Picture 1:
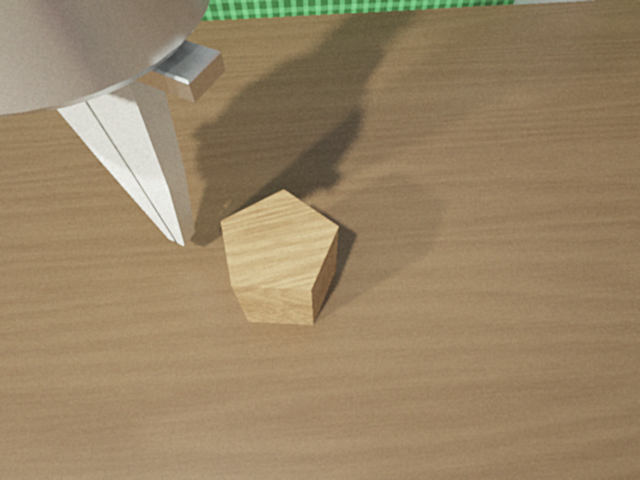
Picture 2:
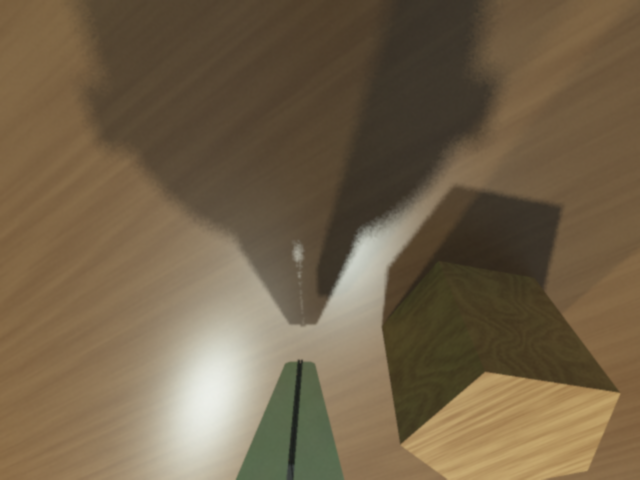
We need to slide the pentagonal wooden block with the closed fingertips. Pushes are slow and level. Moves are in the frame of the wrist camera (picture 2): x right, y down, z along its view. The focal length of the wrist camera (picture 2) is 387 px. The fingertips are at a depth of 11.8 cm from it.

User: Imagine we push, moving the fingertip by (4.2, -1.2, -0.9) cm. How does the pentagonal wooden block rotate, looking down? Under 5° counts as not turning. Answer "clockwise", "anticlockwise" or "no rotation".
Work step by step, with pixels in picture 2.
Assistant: The push goes from (301, 369) to (446, 335).
In picture 2, it goes mostly right.
The center of mass is at (481, 370). Projected to the push's height, it's at (474, 354).
The push's line passes above the center of mass.
Pushing right, above the center of mass, turns it clockwise.
Answer: clockwise
